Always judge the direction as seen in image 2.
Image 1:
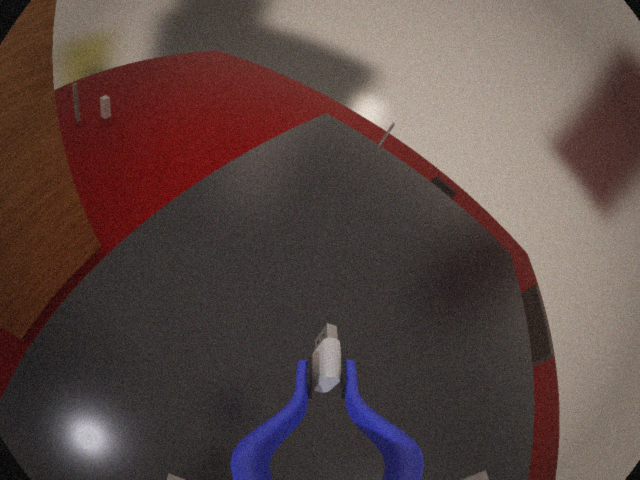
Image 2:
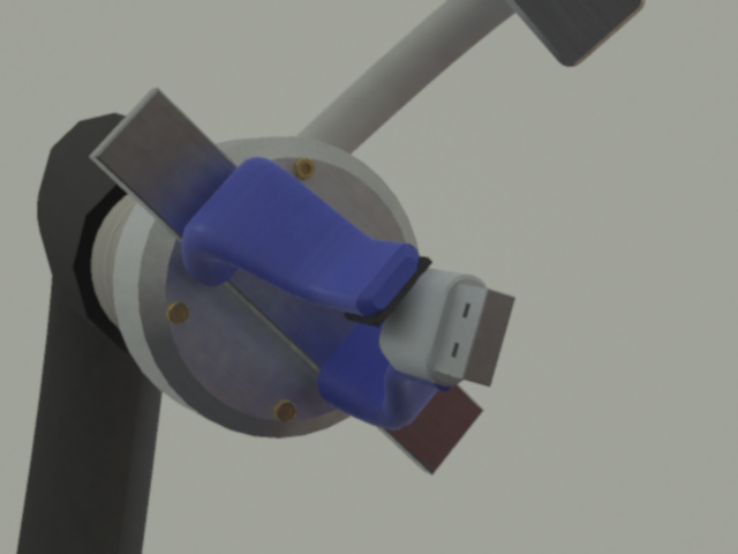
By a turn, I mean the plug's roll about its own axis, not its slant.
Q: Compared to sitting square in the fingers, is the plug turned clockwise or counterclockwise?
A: Counterclockwise
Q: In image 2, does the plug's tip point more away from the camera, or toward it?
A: Toward
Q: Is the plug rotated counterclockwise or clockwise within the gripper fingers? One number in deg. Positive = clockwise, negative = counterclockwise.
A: -26
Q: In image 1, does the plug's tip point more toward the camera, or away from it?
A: Away
